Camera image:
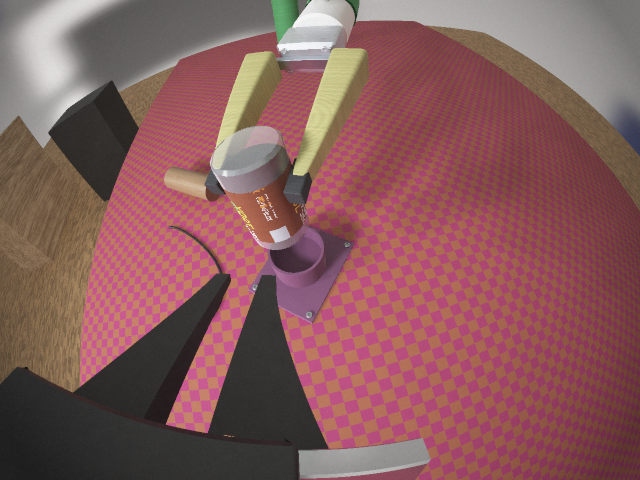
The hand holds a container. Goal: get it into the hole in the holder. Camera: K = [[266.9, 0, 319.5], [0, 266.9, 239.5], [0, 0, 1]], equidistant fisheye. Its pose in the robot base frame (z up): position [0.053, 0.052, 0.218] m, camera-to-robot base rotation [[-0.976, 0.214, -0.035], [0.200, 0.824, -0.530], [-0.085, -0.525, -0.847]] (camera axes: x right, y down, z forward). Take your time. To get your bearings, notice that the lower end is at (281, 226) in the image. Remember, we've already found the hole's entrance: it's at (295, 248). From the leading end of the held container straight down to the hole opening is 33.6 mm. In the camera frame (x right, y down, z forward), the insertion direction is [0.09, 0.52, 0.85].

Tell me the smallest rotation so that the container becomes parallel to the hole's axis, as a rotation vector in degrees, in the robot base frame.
[-2, -4, 0]

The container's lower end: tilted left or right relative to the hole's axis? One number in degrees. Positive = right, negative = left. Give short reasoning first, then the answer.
Lower end at (281, 226)
50 mm back along its center line: (258, 177)
If it were straight, that would be at (264, 177)
The difference has a component of 5.7 px left
At about 1.71 px/mm, that's 5.7 / 1.71 = 3.3 mm
Its back end leans asin(3.3 / 50) = 4° that way, so its lower end points right
So: 4

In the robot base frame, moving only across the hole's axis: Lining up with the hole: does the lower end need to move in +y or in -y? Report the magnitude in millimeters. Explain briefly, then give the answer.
Move right ≈ 4.6 mm, along [-0.99, -0.14, 0.00]
Move away from the camera ≈ -1.5 mm, along [0.14, -0.99, 0.00]
y: 4.6 × -0.14 + -1.5 × -0.99 = 0.8 mm
So: +y, 0.8 mm

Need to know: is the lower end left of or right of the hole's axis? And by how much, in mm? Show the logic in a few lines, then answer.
Lower end at (281, 226), hole at (295, 248)
Gap along the axis ≈ 33.6 mm
Pushed straight in, it lands at (289, 249)
Its miss has a component of 5.5 px left
Scale that way ≈ 1.2 px/mm
Offset = 5.5 / 1.2 = 4.6 mm
So: left, 4.6 mm

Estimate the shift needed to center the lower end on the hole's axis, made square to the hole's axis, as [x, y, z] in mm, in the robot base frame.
[-4.7, 0.8, 0.0]

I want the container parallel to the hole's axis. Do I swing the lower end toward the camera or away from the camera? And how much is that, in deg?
away, 3°

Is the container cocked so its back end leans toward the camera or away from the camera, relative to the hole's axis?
away

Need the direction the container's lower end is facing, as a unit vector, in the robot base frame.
[-0.07, 0.04, -1.00]

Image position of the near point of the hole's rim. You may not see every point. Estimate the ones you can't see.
(303, 271)

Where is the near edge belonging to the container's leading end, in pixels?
(288, 246)

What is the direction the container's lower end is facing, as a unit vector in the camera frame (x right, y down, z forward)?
[0.16, 0.54, 0.82]
